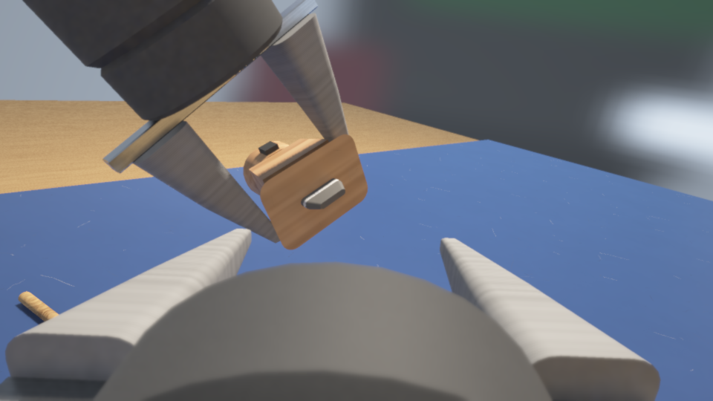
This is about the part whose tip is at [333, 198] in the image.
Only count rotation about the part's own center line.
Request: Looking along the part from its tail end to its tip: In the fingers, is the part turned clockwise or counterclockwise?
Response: Counterclockwise
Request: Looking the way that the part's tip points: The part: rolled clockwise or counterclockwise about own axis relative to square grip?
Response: Counterclockwise
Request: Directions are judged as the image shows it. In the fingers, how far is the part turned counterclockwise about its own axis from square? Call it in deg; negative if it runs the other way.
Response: -12
